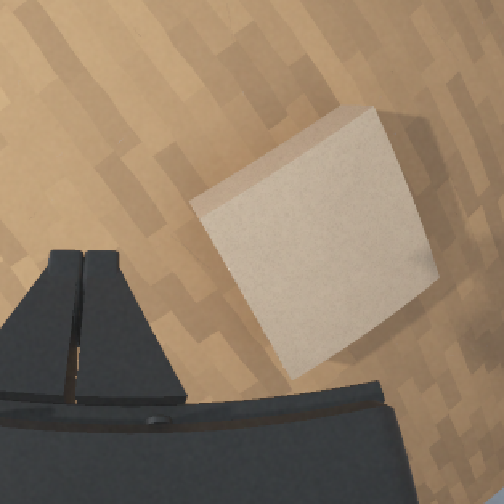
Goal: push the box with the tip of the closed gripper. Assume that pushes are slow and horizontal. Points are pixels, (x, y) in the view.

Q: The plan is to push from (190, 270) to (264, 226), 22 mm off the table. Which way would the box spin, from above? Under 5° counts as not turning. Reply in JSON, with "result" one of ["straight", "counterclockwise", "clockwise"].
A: {"result": "clockwise"}

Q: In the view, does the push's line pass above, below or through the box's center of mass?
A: Above it

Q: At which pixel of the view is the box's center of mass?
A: (323, 243)

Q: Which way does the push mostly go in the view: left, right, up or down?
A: right
